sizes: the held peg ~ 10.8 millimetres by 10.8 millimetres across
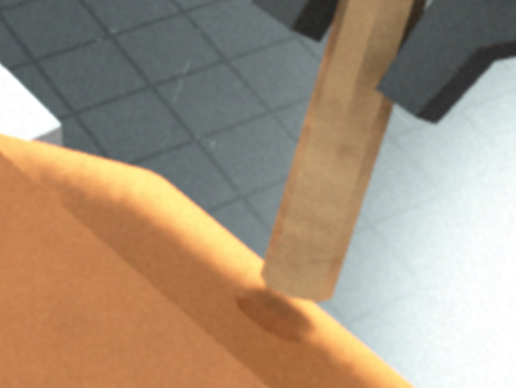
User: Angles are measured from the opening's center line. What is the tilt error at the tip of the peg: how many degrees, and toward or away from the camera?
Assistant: 6° away from the camera

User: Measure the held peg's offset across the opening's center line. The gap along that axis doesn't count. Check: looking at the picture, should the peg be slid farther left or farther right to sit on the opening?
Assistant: Farther left

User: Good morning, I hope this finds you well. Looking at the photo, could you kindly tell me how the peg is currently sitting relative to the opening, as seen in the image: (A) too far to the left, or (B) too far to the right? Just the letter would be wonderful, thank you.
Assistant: B

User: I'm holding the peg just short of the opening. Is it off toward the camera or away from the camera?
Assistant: It's off away from the camera.

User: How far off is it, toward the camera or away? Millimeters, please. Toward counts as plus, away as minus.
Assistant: -12.6 mm

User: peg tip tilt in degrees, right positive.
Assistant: 16

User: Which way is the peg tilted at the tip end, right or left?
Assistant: Right
